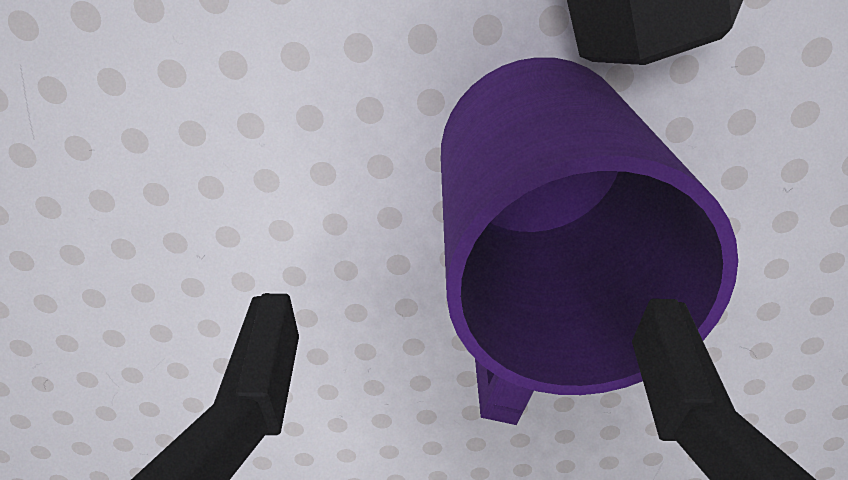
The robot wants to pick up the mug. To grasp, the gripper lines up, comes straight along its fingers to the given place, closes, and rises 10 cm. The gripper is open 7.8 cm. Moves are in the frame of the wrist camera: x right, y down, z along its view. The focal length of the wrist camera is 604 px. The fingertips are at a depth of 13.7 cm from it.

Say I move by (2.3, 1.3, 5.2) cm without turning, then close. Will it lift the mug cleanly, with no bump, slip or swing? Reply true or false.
true

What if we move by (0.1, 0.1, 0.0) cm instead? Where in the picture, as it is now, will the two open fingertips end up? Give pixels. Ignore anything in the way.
(300, 320) and (644, 325)

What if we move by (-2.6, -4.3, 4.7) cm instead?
(242, 154) and (498, 158)

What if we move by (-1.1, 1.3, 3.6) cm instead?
(283, 346) and (555, 350)

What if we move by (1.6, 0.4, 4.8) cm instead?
(379, 307) and (634, 311)

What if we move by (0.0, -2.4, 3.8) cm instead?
(323, 216) and (592, 220)

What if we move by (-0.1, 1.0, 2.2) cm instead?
(308, 341) and (604, 345)

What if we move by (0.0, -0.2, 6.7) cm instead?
(337, 283) and (568, 287)
